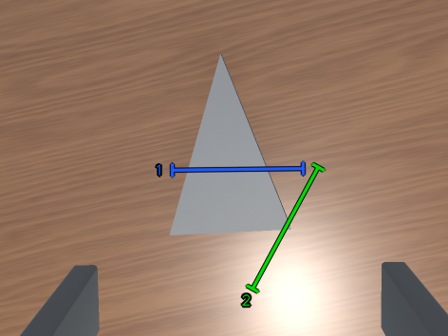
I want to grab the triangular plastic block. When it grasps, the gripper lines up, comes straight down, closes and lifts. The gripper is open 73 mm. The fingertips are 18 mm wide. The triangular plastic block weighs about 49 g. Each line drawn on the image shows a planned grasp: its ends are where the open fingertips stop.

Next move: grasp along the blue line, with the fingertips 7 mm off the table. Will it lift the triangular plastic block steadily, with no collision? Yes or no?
Yes
